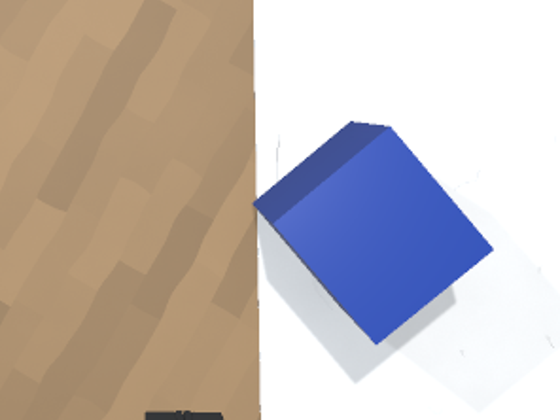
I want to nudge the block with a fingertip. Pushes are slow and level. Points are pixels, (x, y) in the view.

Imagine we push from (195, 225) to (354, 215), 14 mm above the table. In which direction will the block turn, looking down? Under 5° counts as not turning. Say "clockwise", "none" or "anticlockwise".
clockwise
